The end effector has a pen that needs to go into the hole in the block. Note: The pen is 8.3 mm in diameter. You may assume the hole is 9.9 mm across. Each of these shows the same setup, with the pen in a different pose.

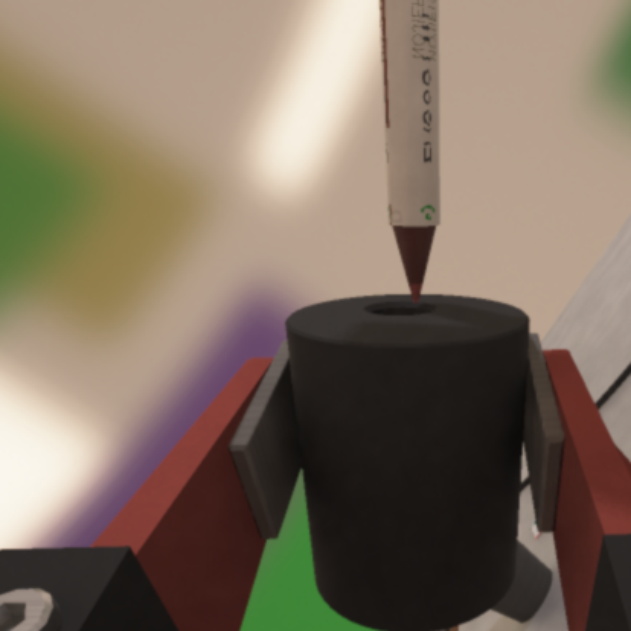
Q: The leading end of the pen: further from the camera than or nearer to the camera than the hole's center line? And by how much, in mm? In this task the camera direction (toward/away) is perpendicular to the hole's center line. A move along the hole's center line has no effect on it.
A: 4.3 mm further
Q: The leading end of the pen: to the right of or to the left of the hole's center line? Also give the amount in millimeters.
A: 2.5 mm right
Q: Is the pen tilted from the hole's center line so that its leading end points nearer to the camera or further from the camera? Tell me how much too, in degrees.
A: 0 deg
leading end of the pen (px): (416, 302)

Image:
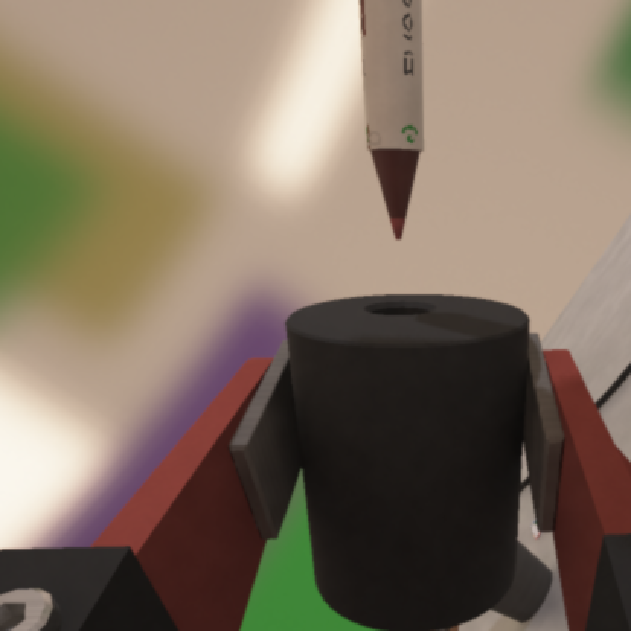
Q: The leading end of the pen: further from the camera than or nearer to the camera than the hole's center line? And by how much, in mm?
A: 0.0 mm
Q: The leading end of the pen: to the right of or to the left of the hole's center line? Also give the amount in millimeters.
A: 0.0 mm
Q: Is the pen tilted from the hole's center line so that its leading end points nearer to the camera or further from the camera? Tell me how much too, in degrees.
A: 0 deg
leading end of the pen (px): (398, 239)

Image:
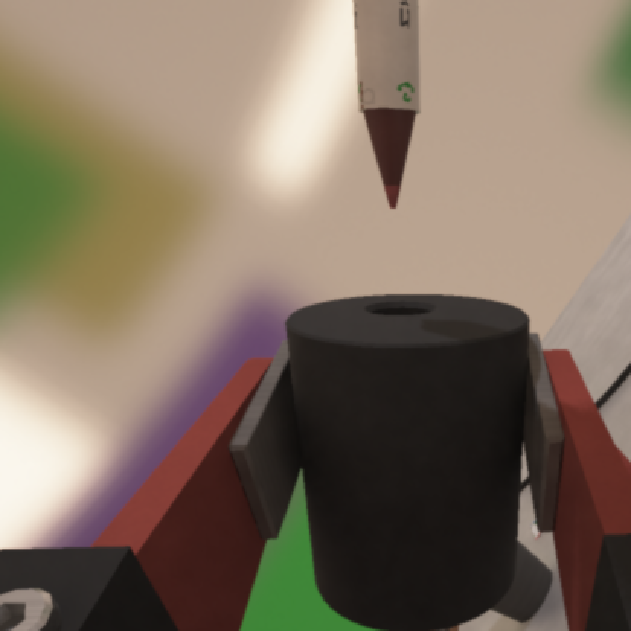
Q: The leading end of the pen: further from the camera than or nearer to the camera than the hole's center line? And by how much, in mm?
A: 3.4 mm nearer
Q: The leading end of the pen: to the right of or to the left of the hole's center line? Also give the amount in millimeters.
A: 0.6 mm left
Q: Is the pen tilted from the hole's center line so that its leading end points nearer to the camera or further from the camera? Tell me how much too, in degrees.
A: 0 deg
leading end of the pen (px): (393, 208)

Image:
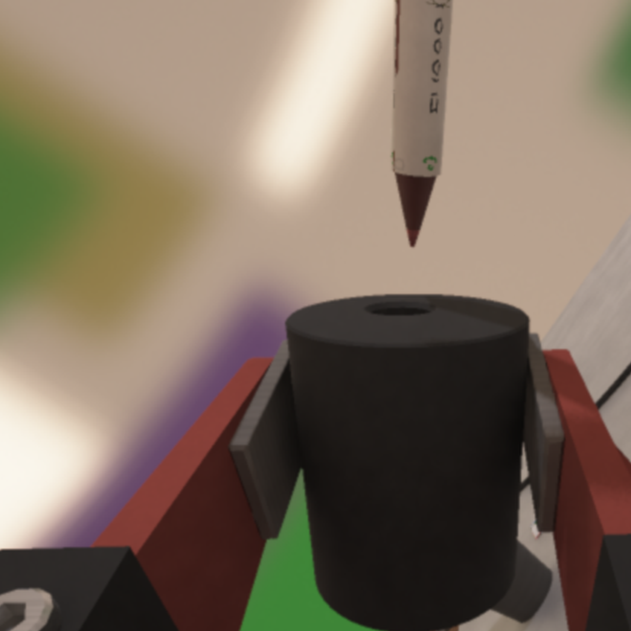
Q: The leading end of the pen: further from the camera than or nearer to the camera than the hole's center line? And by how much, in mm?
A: 12.7 mm further
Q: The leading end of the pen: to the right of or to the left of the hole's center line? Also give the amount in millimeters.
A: 2.2 mm right
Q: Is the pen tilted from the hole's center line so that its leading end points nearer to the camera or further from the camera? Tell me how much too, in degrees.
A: 11 deg further
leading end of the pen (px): (412, 246)
